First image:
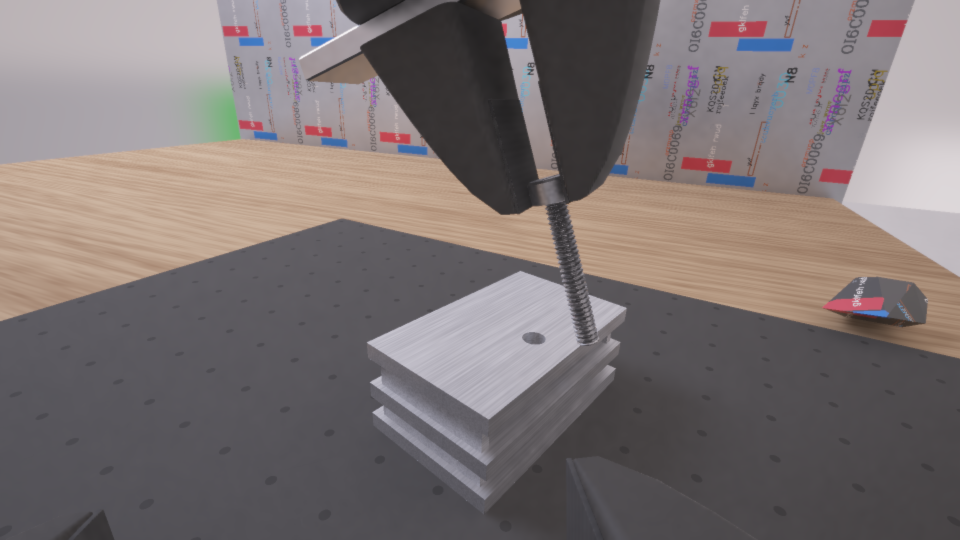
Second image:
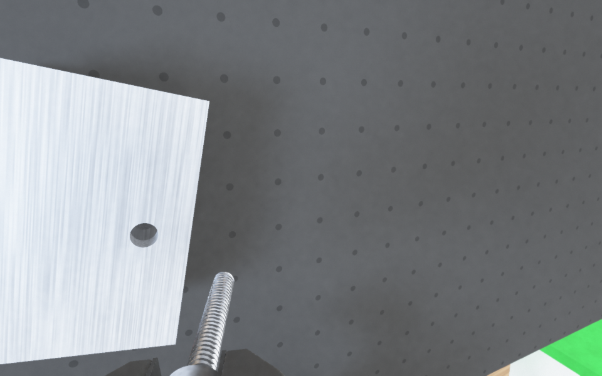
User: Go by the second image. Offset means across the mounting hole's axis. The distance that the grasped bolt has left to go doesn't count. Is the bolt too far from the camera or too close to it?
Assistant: Too far from the camera, by 15.5 mm.

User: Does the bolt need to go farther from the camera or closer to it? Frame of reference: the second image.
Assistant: Closer to the camera, by 15.5 mm.

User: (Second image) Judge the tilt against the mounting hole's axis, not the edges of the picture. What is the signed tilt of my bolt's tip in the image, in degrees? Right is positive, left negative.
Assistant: 20°

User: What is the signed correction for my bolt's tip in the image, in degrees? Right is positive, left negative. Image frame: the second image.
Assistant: -20°

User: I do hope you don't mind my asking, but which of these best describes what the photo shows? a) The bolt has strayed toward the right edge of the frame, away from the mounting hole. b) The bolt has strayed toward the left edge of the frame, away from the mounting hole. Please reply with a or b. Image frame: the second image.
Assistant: a

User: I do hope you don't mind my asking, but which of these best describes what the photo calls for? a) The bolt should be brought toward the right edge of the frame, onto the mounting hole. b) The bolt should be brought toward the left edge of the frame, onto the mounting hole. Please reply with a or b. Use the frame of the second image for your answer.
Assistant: b
